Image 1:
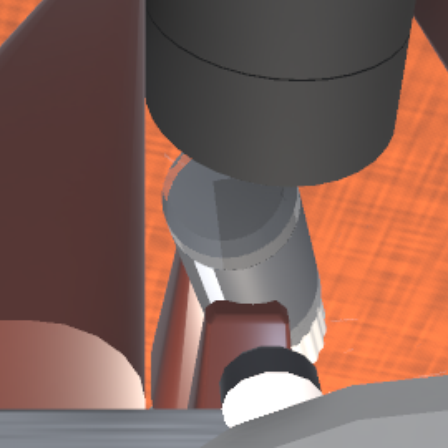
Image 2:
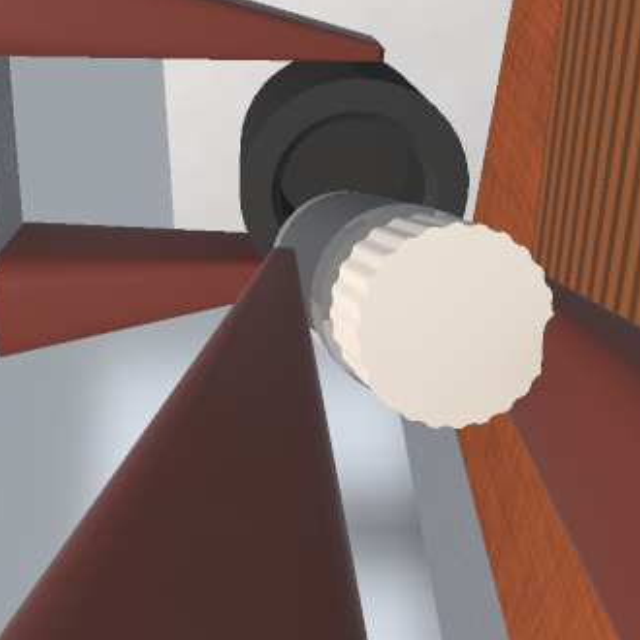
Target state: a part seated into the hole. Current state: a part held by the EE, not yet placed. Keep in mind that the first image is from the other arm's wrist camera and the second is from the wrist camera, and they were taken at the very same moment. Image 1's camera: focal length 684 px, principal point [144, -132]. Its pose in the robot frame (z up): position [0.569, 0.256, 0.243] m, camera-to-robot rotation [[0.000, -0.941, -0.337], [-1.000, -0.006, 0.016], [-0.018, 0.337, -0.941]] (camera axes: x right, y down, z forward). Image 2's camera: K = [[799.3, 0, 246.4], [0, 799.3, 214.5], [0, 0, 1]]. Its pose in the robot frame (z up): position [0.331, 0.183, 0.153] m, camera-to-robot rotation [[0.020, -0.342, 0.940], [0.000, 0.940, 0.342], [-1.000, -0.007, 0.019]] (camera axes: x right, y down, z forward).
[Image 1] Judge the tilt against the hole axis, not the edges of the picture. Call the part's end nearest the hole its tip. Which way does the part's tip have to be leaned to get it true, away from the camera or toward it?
Away

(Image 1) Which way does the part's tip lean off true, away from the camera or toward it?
Toward

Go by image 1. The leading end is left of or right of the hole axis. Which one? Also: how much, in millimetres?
6.5 mm left

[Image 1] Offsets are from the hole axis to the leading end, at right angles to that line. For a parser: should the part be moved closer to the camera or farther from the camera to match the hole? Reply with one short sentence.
It should be moved farther from the camera.

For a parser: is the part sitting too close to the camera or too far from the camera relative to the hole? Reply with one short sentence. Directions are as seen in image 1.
It is too close to the camera.

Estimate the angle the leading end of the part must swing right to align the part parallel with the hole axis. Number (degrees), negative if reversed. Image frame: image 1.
+13

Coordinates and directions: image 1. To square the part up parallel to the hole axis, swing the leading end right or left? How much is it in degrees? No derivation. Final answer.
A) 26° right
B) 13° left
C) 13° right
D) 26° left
C
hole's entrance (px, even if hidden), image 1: [266, 90]
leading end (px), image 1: [226, 183]
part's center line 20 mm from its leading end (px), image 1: [244, 242]
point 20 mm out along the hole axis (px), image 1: [260, 171]
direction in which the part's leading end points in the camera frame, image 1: [-0.25, -0.84, -0.49]
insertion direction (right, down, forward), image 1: [0.00, -0.93, -0.36]
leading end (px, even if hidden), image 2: [339, 262]
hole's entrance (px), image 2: [354, 193]
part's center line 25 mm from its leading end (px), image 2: [384, 287]
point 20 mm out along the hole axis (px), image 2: [368, 228]
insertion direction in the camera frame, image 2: [0.00, -0.34, 0.94]
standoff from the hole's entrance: 18.4 mm
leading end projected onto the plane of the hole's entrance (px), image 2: [329, 227]
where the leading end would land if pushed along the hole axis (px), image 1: [230, 106]
